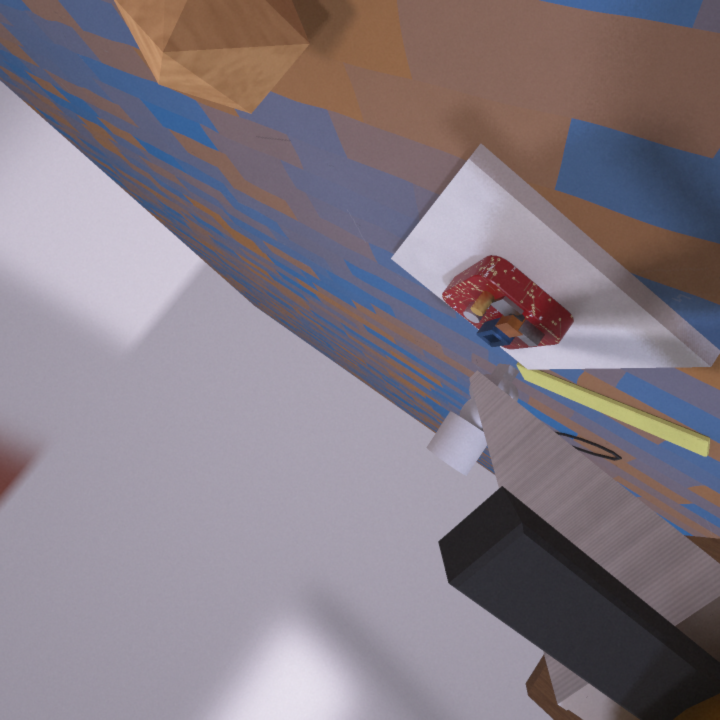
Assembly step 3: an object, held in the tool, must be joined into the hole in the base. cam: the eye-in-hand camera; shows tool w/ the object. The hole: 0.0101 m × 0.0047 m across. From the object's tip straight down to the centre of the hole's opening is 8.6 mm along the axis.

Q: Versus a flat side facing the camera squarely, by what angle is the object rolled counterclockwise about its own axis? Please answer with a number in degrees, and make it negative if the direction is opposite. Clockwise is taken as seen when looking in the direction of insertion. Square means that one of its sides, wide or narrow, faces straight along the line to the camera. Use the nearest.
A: -24
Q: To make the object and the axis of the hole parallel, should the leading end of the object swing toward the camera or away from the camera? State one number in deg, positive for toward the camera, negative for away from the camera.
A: -6
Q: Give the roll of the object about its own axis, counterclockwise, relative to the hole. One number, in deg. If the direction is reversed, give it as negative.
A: 0
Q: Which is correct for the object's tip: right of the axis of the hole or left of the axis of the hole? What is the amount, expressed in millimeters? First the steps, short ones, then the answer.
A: Leading end at (508,367), hole at (491,339)
Gap along the axis ≈ 8.6 mm
Pushed straight in, it lands at (521,349)
Its miss has a component of 29.7 px right
Scale that way ≈ 2.57 px/mm
Offset = 29.7 / 2.57 = 11.6 mm
Final answer: right, 11.6 mm
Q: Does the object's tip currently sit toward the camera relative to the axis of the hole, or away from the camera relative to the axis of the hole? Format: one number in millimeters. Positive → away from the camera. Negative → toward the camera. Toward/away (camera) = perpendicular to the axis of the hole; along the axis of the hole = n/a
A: -8.3
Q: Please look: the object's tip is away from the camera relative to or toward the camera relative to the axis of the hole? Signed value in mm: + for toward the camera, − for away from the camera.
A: 8.3
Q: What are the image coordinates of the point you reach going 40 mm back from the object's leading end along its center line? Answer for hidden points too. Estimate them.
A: (451,453)
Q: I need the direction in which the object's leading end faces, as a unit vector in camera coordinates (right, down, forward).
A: [0.56, -0.83, 0.02]
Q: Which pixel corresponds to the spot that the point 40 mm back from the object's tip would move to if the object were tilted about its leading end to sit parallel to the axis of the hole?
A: (449,451)
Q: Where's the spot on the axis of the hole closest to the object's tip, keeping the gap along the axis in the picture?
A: (480,356)
